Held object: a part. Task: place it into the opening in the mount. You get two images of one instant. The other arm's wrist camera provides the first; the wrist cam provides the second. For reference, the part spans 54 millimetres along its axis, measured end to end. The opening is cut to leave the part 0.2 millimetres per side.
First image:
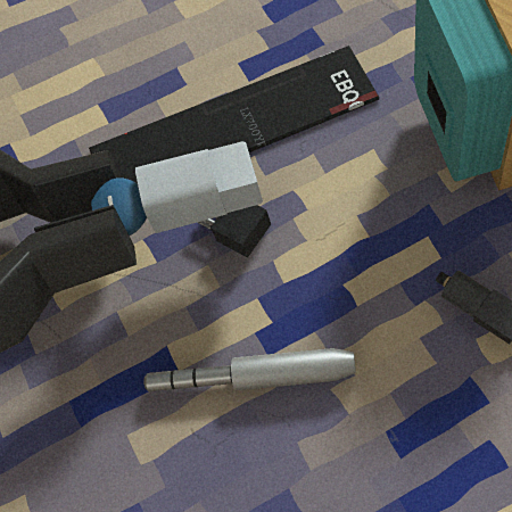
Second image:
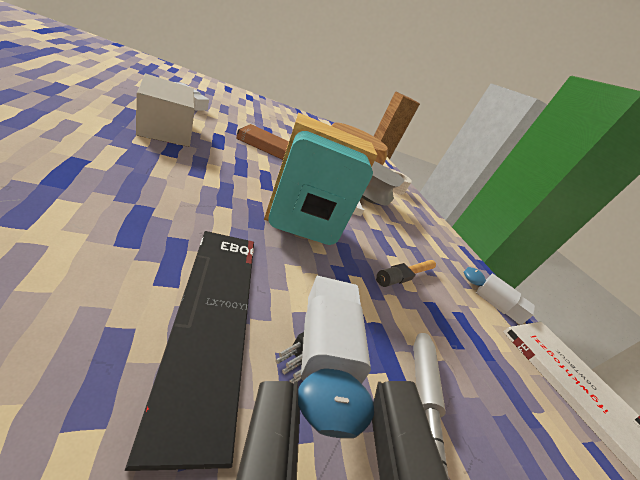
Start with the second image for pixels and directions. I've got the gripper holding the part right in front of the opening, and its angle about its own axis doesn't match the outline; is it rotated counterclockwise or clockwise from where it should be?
It's rotated 5° counterclockwise from where it should be.

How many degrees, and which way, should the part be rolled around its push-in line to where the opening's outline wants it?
5° clockwise.

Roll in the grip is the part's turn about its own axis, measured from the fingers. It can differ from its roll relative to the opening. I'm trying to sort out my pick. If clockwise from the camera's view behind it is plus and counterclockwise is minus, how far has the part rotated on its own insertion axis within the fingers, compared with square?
17°

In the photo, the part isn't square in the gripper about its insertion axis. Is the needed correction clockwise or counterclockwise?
Counterclockwise

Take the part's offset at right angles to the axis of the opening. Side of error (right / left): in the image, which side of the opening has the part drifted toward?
Right

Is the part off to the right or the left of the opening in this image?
The right

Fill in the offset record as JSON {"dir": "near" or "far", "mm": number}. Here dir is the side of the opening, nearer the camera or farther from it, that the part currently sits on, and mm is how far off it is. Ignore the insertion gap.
{"dir": "far", "mm": 2.6}

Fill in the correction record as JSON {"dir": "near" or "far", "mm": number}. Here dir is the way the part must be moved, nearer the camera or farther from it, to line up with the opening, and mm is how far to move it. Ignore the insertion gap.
{"dir": "near", "mm": 2.6}

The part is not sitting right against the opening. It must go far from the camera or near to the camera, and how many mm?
Near to the camera, by 2.6 mm.
